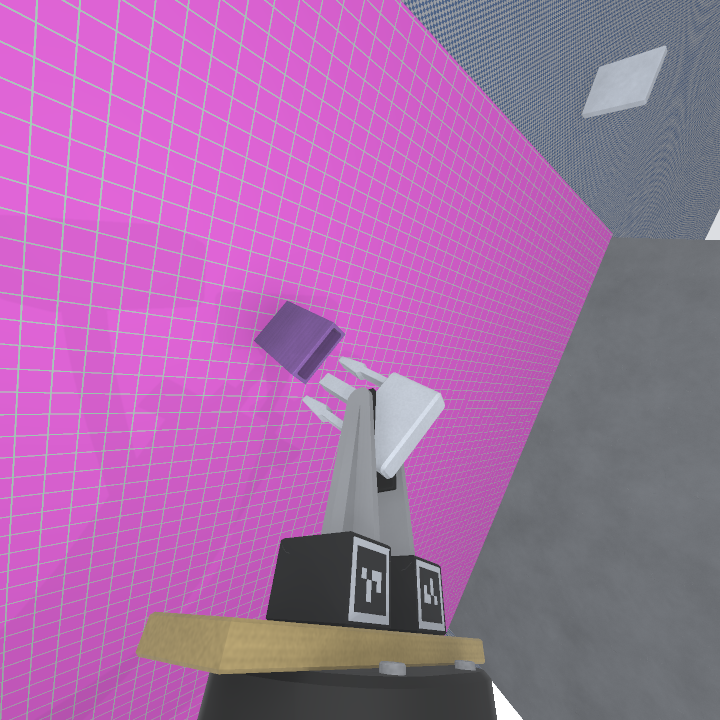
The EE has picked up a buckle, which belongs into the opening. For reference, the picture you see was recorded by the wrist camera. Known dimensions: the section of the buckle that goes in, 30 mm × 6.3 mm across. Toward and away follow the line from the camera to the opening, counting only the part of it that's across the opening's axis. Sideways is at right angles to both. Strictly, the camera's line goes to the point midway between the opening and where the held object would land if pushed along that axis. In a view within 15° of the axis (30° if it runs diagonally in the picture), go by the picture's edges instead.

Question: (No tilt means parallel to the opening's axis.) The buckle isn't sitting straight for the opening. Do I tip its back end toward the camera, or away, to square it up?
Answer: Toward
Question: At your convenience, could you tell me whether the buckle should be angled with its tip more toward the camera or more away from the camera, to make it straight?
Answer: Away
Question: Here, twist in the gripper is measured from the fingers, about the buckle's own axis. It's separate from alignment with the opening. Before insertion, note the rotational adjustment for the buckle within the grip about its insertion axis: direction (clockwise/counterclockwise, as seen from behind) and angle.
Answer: Counterclockwise, 9°
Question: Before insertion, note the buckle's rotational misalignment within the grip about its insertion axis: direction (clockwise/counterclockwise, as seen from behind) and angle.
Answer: Clockwise, 9°
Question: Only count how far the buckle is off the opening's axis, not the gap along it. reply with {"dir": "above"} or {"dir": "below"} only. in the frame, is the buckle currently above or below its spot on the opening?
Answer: {"dir": "below"}
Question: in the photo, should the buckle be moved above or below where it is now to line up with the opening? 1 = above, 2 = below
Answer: 1
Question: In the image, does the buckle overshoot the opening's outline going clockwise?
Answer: Yes.
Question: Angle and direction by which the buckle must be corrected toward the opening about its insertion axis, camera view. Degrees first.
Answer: 10° counterclockwise
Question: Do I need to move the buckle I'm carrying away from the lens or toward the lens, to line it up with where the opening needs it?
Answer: I need to move it away from the lens.
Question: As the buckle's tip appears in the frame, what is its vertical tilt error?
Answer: Tip tilted down
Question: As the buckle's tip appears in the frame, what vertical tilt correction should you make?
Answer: Tip tilted up
